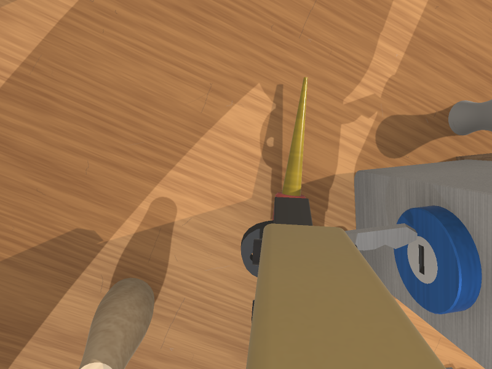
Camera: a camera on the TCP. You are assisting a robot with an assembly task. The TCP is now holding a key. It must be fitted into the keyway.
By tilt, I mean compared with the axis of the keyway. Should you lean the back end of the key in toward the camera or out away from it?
toward

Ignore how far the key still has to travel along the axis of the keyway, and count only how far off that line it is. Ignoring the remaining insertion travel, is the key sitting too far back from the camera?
No.

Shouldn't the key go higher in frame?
No

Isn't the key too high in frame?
Yes

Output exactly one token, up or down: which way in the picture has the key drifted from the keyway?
up
